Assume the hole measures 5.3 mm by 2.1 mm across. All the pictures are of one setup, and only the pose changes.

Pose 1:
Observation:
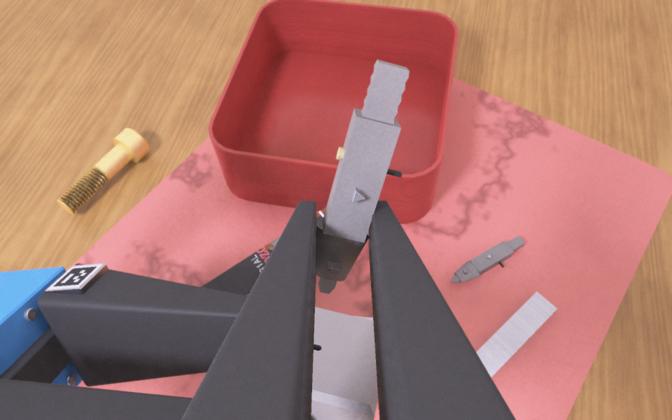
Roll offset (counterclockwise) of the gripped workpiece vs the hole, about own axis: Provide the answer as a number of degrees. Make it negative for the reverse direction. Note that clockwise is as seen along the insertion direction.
13

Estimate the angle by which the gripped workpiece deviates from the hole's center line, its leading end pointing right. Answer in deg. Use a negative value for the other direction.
-8
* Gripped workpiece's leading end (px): [324, 292]
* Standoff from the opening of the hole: 20.5 mm

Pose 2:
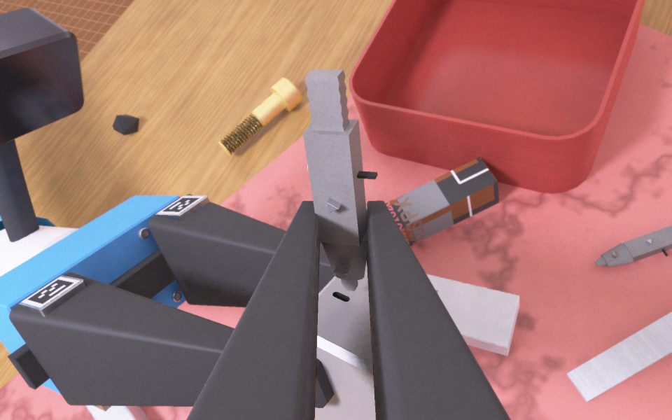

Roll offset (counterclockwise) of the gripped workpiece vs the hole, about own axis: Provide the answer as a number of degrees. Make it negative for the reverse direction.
15

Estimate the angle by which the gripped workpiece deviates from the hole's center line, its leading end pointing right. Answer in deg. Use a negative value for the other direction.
6
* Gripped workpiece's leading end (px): [350, 289]
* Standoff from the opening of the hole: 2.9 mm

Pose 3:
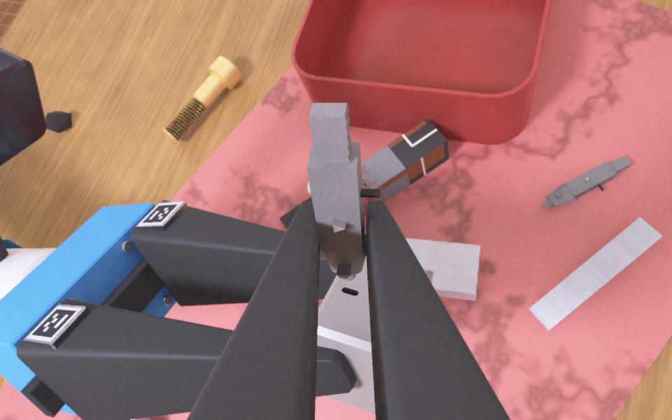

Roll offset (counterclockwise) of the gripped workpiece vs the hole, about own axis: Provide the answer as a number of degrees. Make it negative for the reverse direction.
16

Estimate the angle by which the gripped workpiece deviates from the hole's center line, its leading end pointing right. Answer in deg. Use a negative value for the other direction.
3
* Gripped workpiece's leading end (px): [347, 279]
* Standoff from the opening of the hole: 10.7 mm

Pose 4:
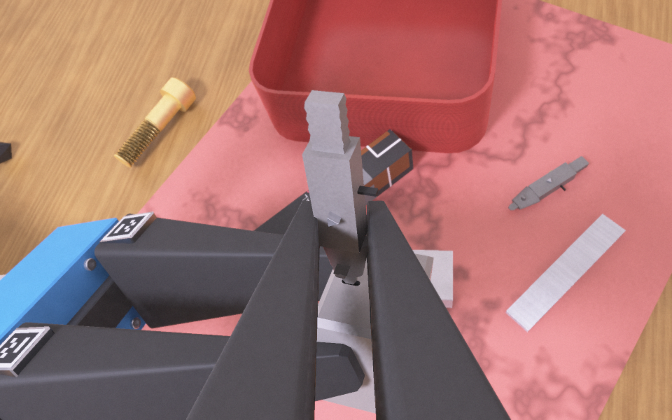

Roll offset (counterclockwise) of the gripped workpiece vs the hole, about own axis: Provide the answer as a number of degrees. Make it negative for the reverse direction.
-2

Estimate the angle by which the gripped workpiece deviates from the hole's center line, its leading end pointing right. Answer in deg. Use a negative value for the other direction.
5
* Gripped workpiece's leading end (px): [349, 282]
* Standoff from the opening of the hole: 1.1 mm

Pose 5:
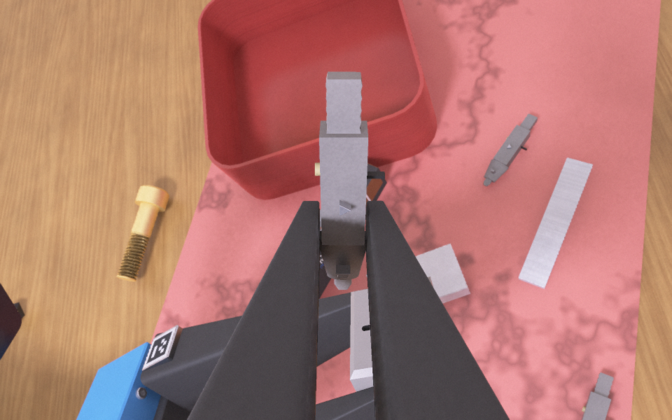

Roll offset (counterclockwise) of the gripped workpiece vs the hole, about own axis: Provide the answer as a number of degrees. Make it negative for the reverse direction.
1

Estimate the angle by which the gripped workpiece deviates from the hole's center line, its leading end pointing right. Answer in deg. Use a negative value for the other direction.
-18
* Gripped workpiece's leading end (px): [342, 288]
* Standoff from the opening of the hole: 27.8 mm

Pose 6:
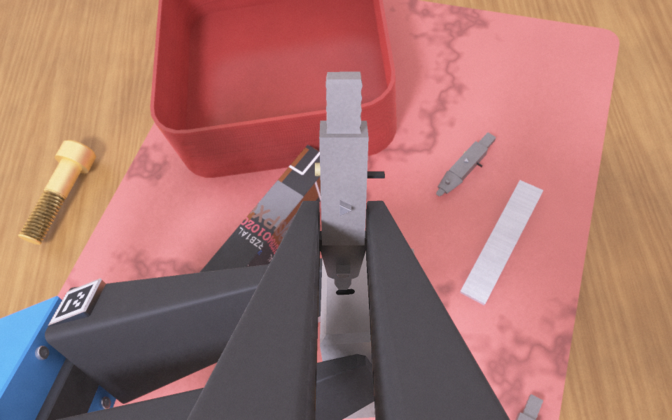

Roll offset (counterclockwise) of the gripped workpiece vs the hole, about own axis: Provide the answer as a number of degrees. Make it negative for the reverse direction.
0

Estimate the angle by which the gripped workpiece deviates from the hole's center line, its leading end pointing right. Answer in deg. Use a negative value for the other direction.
-5
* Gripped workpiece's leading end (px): [342, 288]
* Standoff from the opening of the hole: 2.5 mm

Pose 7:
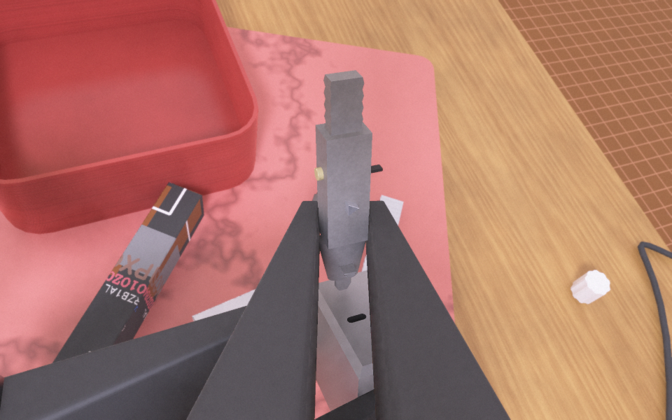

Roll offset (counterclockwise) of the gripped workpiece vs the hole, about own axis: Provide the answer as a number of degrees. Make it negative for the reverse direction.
-3

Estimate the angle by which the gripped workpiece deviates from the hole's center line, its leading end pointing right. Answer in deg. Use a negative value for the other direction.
1
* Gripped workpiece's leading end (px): [342, 288]
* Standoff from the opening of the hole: 1.4 mm

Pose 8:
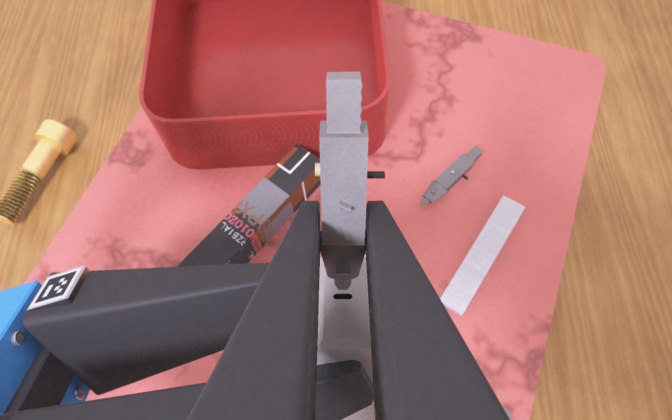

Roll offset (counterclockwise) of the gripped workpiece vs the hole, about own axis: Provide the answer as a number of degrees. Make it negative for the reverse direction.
0

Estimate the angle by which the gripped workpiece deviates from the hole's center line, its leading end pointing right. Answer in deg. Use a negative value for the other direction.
0
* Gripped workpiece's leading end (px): [342, 288]
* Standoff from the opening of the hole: 3.0 mm
